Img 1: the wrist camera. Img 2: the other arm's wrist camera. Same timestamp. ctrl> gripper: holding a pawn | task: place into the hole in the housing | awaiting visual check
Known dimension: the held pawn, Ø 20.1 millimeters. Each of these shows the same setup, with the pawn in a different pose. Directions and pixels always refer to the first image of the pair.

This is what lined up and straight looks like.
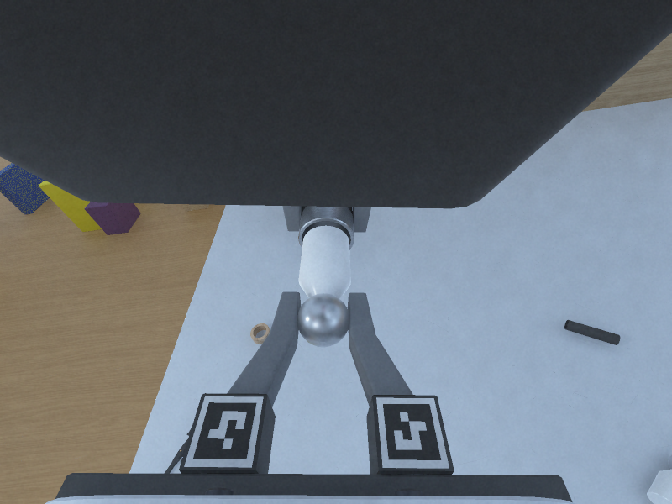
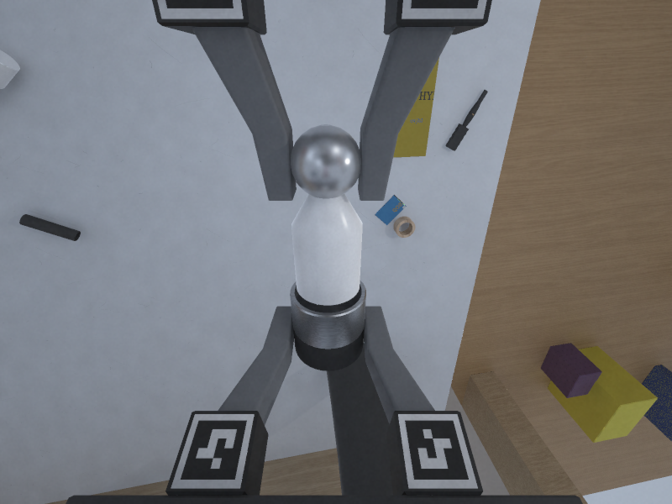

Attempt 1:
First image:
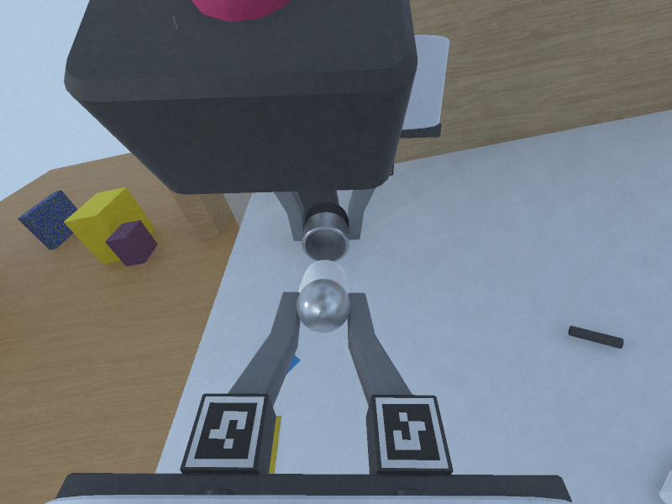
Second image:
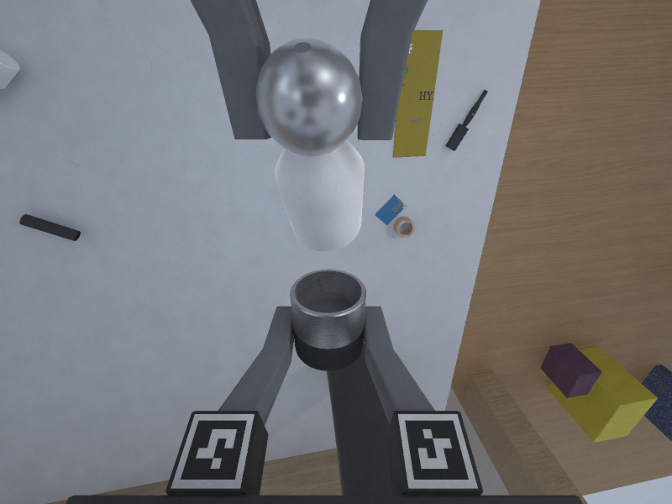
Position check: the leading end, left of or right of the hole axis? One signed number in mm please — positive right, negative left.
0
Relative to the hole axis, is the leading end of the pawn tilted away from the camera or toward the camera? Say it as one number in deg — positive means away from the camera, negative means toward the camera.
33
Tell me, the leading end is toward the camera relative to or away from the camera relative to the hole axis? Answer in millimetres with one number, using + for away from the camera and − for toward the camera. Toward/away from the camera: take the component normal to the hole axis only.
2
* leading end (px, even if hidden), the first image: [324, 281]
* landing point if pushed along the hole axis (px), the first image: [326, 248]
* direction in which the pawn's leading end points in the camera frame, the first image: [-0.03, -0.12, 0.99]

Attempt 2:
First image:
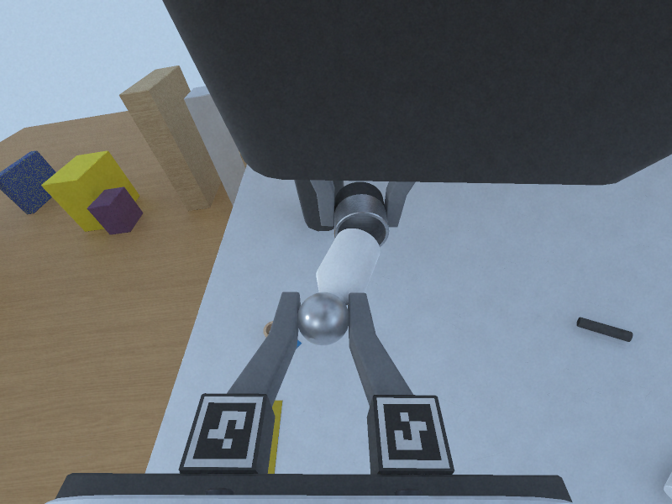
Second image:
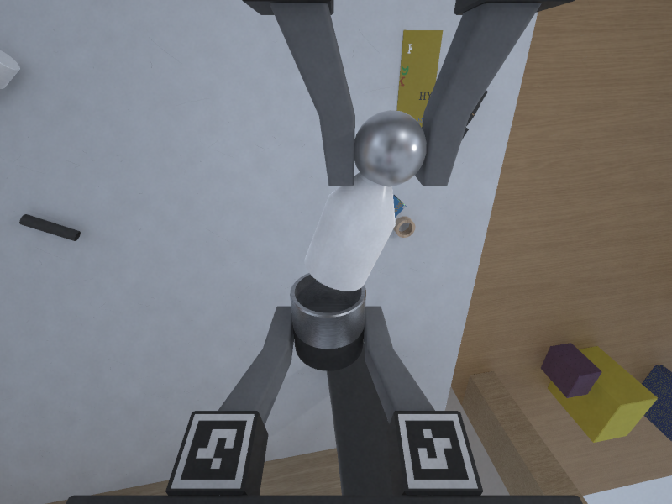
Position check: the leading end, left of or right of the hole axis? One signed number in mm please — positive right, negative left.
-2
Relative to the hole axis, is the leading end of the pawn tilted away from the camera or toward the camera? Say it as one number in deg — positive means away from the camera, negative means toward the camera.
3
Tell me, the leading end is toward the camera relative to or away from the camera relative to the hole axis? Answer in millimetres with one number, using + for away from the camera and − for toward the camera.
0
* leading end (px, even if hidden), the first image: [357, 246]
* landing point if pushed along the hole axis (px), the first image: [356, 235]
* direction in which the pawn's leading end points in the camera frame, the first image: [0.35, -0.65, 0.67]
